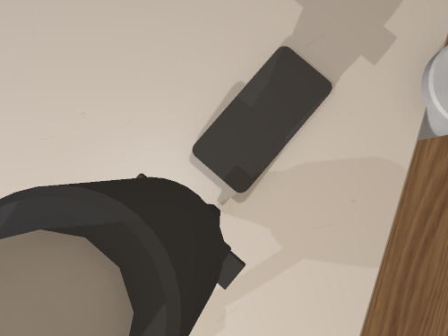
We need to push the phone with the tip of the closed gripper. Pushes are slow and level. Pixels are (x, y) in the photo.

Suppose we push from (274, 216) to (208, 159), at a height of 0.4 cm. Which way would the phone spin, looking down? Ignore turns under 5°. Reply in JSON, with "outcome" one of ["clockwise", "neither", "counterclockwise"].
{"outcome": "clockwise"}
